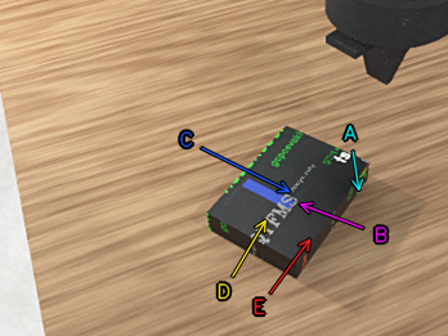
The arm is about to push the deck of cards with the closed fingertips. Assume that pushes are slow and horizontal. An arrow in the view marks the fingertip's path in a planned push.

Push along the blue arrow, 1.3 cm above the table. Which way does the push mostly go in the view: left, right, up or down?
right

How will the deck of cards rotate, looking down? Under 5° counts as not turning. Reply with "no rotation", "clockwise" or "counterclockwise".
no rotation
